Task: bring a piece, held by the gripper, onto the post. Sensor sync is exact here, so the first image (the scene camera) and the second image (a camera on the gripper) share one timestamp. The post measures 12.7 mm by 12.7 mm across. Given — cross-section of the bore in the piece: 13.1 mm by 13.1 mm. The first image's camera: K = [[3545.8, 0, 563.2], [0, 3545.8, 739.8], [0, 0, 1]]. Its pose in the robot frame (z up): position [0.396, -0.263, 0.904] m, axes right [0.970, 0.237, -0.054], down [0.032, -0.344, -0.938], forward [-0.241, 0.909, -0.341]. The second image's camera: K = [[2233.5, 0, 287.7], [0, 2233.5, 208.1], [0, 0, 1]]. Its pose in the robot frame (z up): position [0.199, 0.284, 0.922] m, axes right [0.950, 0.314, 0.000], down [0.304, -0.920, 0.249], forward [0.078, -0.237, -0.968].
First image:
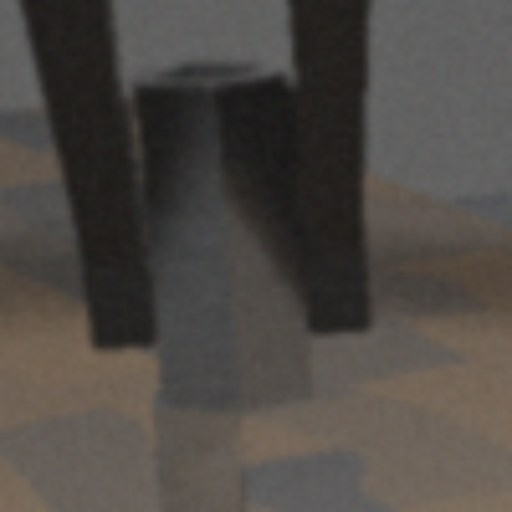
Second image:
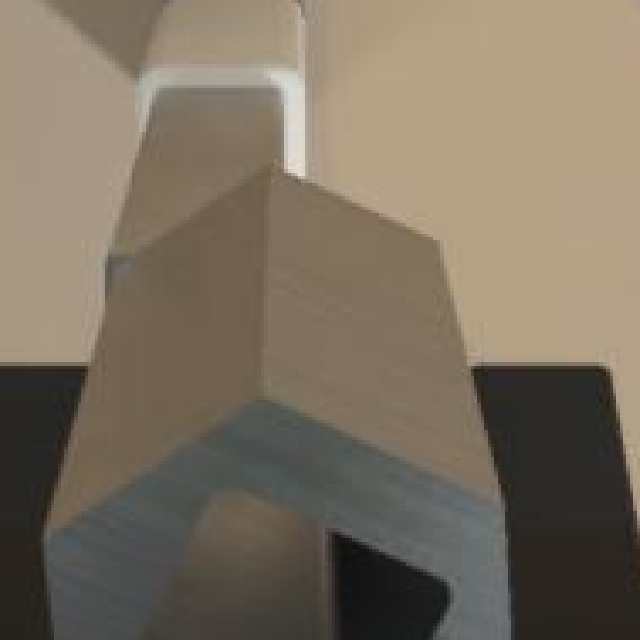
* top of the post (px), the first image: (195, 396)
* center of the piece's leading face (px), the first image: (236, 392)
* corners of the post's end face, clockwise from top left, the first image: (154, 389), (236, 383), (236, 403), (152, 410)
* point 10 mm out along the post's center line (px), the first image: (189, 333)
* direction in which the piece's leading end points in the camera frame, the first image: [0.05, 0.94, 0.34]
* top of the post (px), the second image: (195, 341)
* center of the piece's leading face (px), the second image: (284, 340)
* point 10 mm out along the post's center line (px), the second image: (189, 387)
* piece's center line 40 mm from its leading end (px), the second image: (283, 569)
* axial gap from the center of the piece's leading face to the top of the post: 0.1 mm
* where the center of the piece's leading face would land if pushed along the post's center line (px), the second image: (284, 340)
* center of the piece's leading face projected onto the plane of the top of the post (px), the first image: (236, 393)
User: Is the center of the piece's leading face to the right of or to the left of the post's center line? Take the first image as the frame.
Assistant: right
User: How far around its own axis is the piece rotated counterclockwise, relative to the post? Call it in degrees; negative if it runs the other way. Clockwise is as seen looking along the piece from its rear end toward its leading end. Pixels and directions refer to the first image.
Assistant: -25
